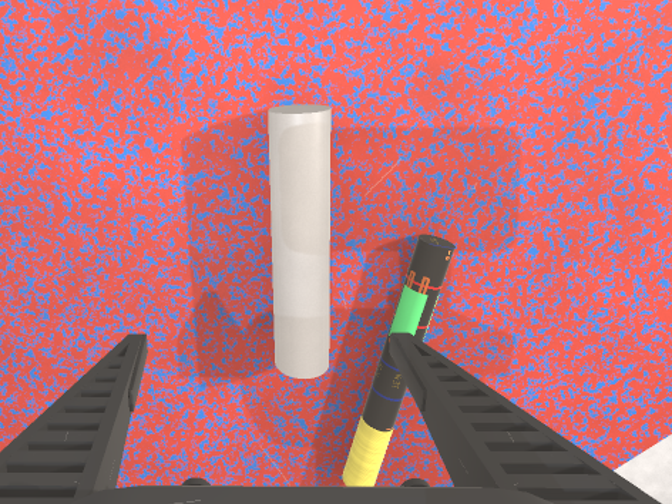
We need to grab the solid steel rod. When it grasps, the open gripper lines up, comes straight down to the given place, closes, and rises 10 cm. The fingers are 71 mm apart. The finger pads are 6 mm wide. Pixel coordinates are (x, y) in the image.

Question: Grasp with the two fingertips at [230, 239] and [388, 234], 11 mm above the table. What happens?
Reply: It's held firmly, and lifts cleanly.
